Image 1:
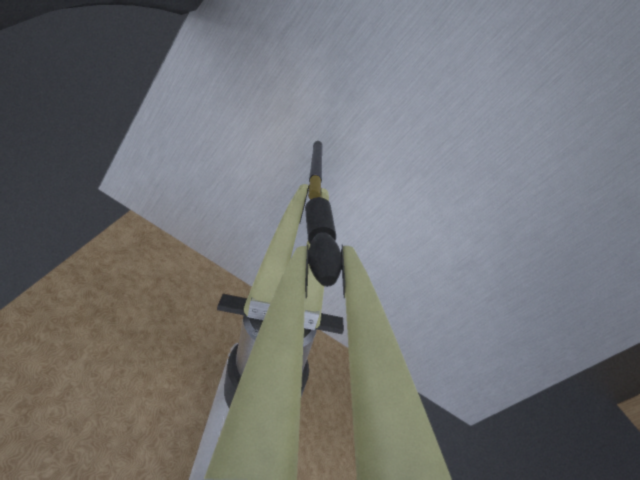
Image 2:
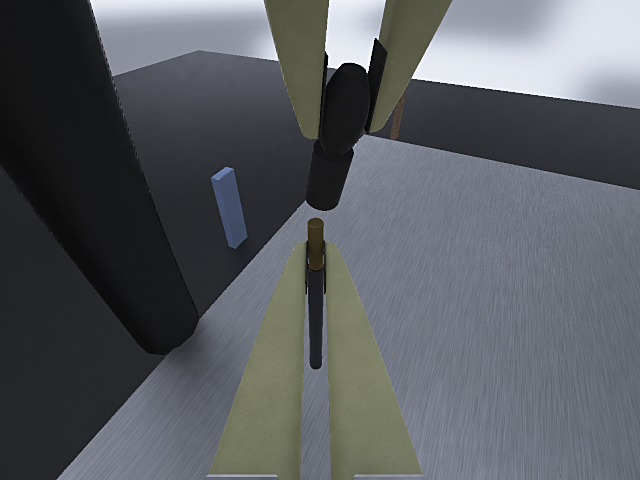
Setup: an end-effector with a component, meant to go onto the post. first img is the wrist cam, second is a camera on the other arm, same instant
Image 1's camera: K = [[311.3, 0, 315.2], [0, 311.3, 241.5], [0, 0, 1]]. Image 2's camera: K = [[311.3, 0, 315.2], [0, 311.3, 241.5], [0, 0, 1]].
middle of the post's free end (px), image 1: (314, 196)
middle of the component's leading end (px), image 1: (318, 207)
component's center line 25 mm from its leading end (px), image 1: (322, 238)
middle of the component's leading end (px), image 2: (321, 198)
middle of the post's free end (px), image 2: (315, 221)
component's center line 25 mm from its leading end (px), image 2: (333, 149)
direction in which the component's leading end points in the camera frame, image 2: [-0.15, 0.57, 0.81]
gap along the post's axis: 13.3 mm
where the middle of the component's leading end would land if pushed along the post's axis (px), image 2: (321, 223)
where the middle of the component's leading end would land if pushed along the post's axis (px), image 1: (318, 198)
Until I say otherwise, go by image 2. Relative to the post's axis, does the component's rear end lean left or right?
right
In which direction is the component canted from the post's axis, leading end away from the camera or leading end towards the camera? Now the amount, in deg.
12° away
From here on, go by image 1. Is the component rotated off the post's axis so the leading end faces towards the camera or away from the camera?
towards
